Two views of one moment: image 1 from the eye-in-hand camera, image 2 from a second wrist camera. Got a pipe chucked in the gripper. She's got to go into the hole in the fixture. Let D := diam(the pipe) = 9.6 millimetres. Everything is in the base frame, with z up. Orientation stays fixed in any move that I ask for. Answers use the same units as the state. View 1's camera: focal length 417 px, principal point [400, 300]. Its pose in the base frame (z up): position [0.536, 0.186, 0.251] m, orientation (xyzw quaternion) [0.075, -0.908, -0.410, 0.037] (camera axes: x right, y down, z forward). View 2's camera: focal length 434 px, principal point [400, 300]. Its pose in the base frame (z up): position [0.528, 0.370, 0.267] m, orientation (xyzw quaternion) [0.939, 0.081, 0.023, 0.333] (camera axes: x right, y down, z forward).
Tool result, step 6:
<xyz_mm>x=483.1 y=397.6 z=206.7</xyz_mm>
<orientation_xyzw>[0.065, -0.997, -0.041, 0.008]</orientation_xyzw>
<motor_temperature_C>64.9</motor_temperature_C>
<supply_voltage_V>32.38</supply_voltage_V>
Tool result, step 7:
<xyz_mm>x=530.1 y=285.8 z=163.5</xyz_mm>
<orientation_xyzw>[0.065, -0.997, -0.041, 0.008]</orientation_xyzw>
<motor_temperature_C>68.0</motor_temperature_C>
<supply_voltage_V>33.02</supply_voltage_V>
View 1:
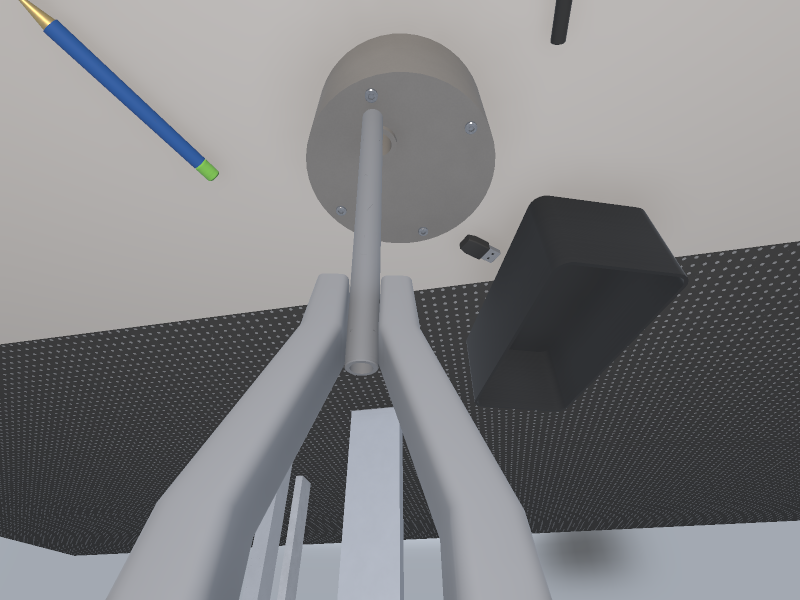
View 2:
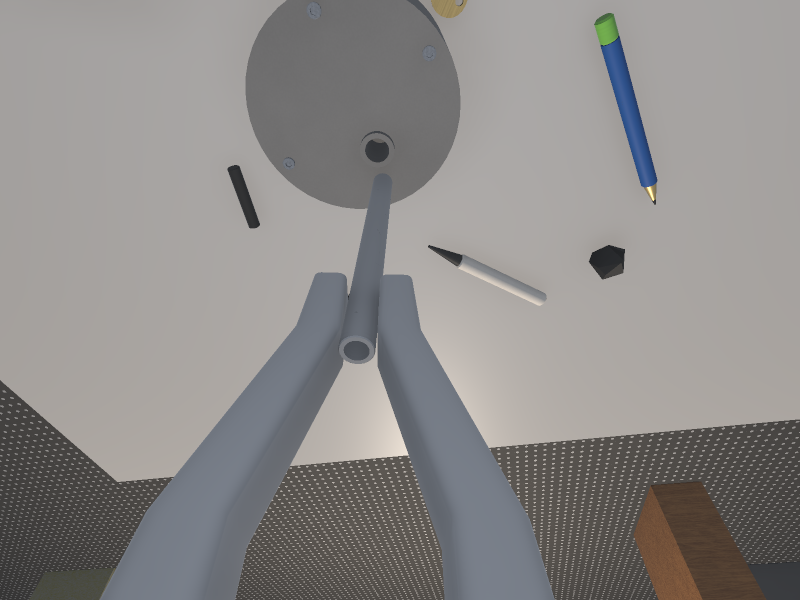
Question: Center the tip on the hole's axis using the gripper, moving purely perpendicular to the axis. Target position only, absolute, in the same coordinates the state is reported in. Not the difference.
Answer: x=525.1 y=300.1 z=163.5

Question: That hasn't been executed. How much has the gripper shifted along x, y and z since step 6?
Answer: x=47.0 y=-111.8 z=-43.2

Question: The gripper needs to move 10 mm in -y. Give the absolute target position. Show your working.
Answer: Now at x=530.1 y=285.8 z=163.5
Move by x=0.0 y=-10.0 z=0.0
x: 530.1 + 0.0 = 530.1
y: 285.8 - 10.0 = 275.8
z: 163.5 + 0.0 = 163.5
=> x=530.1 y=275.8 z=163.5
